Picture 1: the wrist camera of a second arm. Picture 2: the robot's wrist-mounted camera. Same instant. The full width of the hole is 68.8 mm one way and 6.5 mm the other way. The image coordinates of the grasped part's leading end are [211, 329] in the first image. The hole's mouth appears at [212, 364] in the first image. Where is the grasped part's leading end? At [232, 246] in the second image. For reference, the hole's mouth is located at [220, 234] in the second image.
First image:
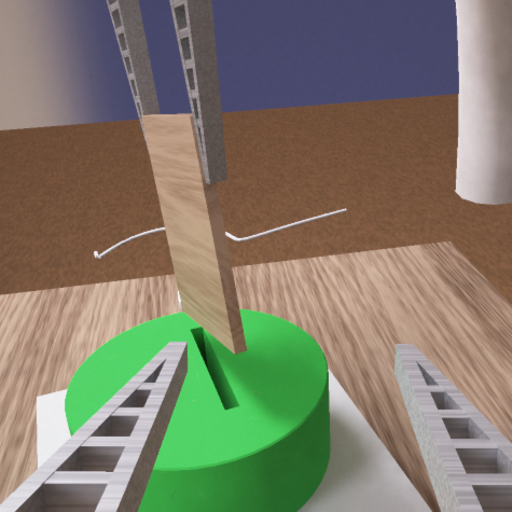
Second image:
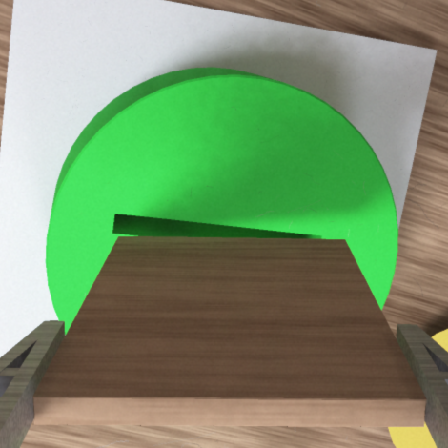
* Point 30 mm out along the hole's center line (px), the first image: [205, 308]
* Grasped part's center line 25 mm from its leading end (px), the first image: [201, 277]
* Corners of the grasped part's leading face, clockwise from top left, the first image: [182, 311], [193, 308], [247, 350], [235, 354]
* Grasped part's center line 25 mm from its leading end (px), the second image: [231, 274]
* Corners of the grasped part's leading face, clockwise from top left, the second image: [118, 235], [345, 239], [344, 256], [118, 253]
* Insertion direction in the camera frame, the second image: [-0.21, -0.25, 0.94]
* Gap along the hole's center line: 19 mm
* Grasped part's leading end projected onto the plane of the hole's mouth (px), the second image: [221, 229]
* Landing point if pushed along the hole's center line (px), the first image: [216, 363]

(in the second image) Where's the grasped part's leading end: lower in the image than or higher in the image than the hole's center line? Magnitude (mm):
2 mm higher

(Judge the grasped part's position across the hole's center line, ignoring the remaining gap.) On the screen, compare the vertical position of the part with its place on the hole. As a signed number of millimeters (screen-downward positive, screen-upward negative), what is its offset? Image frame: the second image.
-2 mm

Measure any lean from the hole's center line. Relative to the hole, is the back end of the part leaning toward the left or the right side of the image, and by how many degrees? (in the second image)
Toward the left side, 11 degrees

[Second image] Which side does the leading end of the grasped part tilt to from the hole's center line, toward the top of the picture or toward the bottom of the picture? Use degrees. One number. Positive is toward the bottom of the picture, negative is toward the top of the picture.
0

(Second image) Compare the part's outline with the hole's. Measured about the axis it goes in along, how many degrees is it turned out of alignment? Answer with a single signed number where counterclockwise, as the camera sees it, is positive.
+8 degrees

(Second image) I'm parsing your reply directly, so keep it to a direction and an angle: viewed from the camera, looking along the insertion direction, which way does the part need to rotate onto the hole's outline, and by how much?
clockwise 8°
